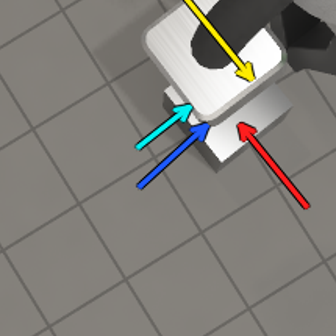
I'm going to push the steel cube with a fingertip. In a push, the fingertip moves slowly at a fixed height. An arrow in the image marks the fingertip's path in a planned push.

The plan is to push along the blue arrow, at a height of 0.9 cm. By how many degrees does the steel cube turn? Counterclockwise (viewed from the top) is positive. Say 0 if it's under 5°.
0
